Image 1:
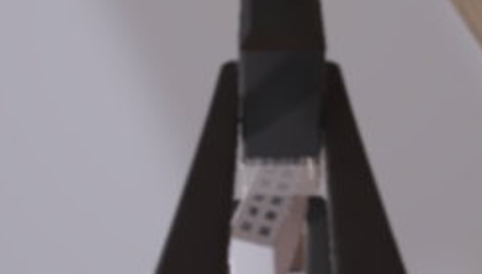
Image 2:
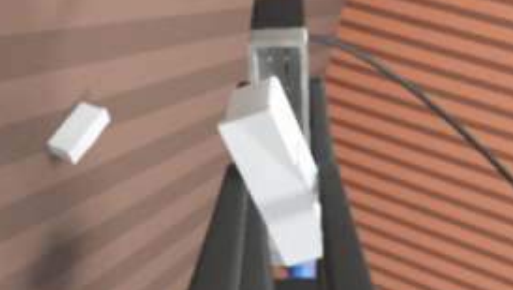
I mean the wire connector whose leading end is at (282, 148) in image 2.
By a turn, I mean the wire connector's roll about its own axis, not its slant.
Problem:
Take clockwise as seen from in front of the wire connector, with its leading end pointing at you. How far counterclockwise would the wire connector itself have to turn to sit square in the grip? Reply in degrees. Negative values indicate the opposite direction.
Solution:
22
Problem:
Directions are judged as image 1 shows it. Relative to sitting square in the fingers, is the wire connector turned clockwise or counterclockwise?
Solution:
Clockwise
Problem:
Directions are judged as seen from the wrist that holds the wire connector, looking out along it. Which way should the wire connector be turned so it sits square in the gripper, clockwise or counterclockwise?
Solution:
Clockwise
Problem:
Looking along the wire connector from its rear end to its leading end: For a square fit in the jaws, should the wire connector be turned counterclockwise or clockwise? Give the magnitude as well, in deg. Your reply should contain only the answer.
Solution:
22° clockwise
